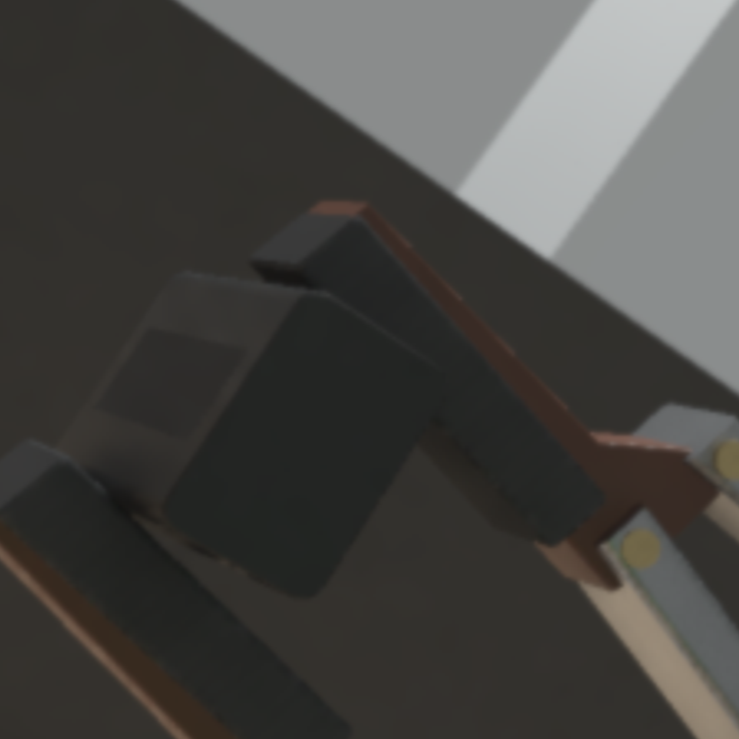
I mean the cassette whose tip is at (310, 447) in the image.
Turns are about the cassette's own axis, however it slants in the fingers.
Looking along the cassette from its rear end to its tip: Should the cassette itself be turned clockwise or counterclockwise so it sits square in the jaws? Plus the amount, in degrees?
15.5 degrees counterclockwise
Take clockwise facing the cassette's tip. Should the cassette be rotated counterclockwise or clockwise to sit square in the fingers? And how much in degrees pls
15.5 degrees clockwise
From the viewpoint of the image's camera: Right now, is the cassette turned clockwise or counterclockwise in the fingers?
counterclockwise
